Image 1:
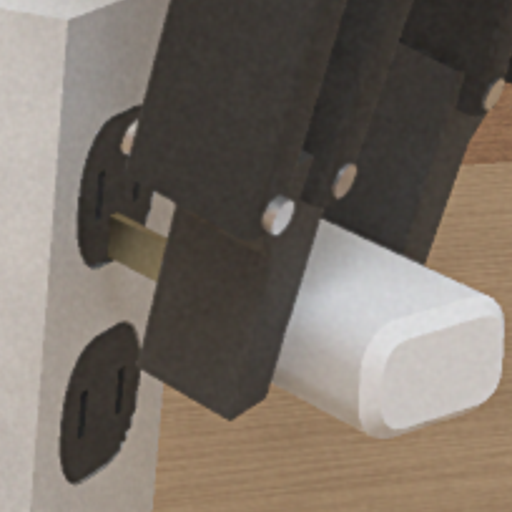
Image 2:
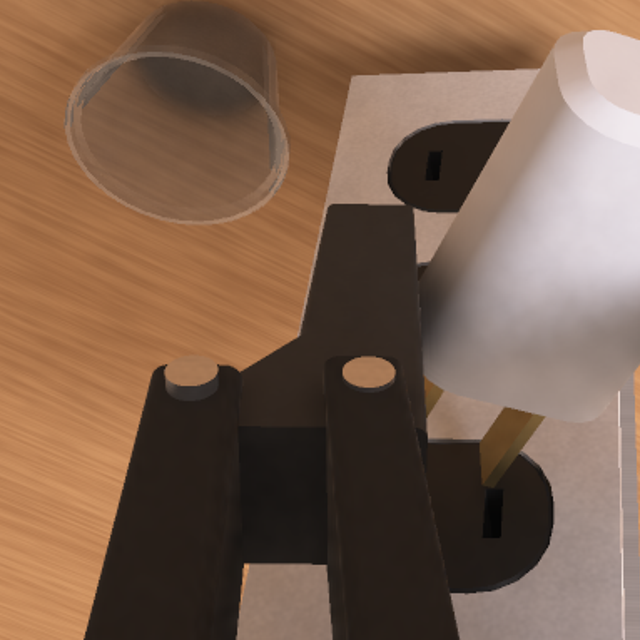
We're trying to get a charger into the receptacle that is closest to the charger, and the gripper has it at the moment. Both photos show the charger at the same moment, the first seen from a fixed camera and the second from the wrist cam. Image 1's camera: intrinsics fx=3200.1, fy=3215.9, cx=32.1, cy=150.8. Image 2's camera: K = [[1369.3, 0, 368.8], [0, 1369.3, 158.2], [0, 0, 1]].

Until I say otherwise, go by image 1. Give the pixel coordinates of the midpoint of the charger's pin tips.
(147, 225)
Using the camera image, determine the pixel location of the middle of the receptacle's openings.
(119, 186)
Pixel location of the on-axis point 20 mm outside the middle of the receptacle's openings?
(250, 212)
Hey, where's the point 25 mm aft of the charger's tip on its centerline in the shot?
(260, 281)
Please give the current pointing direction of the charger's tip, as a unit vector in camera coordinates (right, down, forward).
[-0.58, -0.28, 0.76]
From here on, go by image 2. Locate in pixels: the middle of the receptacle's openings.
(441, 512)
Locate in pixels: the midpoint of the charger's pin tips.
(437, 455)
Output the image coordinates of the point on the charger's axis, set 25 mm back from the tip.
(522, 329)
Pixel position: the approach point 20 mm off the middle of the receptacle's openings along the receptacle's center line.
(422, 408)
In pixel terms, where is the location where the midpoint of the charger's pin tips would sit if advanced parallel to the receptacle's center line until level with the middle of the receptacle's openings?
(441, 478)
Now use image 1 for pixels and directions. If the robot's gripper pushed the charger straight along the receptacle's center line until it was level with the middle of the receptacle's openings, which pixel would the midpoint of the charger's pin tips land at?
(117, 218)
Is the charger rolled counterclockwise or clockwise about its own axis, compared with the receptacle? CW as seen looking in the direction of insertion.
counterclockwise
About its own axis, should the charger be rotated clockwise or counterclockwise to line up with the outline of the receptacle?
clockwise
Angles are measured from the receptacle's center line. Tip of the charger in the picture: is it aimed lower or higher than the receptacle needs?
higher
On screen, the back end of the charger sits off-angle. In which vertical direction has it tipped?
Down
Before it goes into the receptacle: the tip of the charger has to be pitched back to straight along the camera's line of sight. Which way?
Toward the lens
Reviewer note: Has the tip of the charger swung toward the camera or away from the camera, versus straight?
The tip has swung 27° away from the camera.
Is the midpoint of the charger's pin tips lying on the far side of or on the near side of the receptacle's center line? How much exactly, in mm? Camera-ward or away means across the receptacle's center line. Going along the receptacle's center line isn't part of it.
2 mm to the far side
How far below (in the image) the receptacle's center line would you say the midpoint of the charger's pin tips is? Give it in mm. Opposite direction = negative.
5
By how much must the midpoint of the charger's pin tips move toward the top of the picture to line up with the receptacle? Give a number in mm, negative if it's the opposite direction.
5
